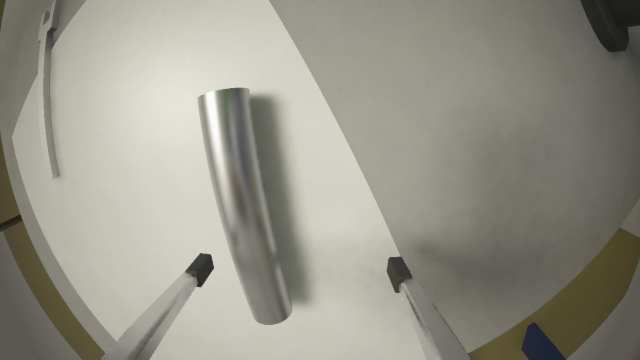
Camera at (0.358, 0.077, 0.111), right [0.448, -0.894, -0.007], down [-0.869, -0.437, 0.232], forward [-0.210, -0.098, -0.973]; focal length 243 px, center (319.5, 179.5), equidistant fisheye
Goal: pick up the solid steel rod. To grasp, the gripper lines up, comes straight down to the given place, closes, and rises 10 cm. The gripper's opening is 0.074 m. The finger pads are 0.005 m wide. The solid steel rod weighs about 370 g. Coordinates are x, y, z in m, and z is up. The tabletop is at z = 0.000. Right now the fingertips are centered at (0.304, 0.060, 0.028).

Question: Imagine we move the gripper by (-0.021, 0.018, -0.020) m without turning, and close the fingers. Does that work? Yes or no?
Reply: Yes

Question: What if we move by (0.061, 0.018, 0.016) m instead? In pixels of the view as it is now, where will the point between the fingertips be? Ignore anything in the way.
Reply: (326, 99)

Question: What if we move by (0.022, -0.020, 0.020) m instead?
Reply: (377, 272)

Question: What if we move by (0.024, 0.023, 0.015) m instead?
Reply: (257, 205)

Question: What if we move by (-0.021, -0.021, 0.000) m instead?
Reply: (320, 315)

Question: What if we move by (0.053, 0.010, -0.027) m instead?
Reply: (332, 132)
